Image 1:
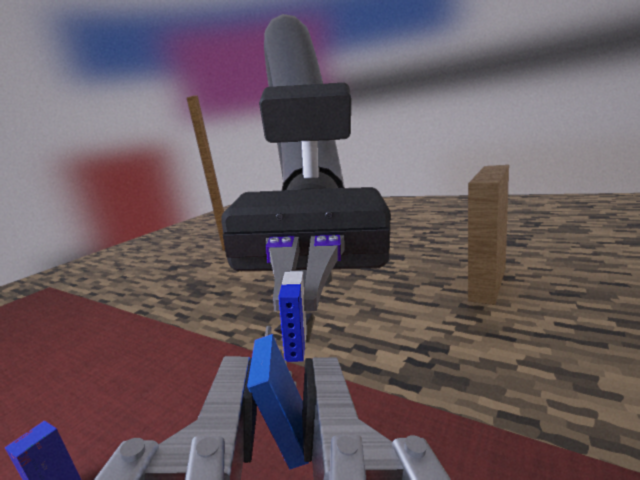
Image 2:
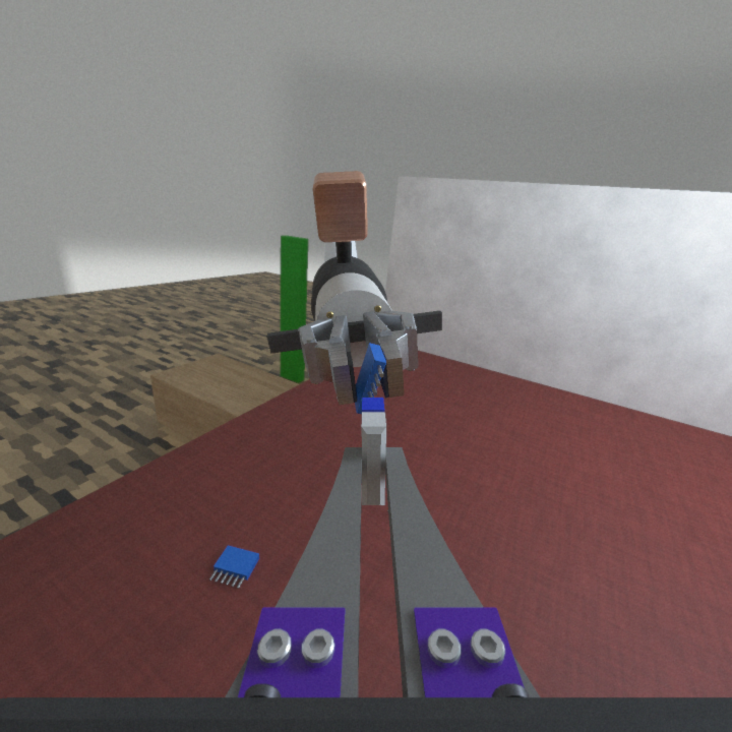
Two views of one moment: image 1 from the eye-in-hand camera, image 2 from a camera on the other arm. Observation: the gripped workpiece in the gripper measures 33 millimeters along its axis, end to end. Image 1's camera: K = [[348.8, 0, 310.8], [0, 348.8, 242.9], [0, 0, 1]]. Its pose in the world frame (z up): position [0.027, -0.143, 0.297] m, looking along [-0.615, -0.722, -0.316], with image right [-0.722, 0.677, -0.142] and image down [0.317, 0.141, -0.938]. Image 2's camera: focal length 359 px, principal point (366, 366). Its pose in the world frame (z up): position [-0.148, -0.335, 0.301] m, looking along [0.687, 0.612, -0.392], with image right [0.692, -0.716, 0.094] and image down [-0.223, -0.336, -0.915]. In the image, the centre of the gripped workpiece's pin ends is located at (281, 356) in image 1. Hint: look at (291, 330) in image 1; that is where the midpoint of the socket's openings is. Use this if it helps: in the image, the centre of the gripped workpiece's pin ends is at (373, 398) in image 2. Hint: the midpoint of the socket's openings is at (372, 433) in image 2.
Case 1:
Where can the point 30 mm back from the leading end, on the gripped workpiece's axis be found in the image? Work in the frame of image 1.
(279, 419)
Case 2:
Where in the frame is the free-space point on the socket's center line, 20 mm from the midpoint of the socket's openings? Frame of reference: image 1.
(286, 362)
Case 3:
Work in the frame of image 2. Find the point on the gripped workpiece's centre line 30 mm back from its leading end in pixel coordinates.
(366, 371)
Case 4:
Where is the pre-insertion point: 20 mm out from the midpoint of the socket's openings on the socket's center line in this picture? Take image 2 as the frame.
(371, 411)
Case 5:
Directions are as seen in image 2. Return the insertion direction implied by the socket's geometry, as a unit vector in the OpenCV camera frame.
[0.00, 0.35, -0.94]
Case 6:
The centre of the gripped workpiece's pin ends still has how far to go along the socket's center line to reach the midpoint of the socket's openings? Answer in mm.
23 mm
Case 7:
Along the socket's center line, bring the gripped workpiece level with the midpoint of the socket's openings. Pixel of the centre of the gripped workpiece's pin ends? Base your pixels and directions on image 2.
(374, 422)
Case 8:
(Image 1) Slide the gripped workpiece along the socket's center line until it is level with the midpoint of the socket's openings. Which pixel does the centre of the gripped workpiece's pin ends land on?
(288, 320)
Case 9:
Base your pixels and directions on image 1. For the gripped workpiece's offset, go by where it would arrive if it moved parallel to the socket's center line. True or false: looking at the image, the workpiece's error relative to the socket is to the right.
False
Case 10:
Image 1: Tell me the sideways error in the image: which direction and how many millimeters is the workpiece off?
Left, 2 mm
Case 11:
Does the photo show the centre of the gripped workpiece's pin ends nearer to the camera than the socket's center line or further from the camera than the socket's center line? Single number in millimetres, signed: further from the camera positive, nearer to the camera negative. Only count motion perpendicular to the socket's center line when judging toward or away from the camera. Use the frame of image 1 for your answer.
-5
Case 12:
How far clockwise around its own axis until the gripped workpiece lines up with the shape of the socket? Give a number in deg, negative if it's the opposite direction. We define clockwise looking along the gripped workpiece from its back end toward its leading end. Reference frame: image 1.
16.9
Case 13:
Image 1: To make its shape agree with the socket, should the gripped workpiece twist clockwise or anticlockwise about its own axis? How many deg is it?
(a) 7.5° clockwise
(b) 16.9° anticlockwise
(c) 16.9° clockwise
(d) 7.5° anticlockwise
c
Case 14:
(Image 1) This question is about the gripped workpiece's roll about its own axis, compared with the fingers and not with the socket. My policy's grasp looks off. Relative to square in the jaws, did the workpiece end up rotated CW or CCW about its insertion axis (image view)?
CCW
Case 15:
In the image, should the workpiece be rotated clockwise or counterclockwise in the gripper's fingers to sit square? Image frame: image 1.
clockwise
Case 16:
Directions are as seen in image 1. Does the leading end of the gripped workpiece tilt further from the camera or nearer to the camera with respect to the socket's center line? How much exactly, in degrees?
Further, 5.8°
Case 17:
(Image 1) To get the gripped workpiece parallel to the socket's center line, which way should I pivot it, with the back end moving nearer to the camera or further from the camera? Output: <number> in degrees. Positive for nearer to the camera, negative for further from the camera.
-5.8
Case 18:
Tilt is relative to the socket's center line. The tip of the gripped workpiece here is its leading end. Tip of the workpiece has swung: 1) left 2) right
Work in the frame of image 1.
1
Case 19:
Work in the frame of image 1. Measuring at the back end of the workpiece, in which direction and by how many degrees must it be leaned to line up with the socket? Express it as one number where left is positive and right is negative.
+5.3°
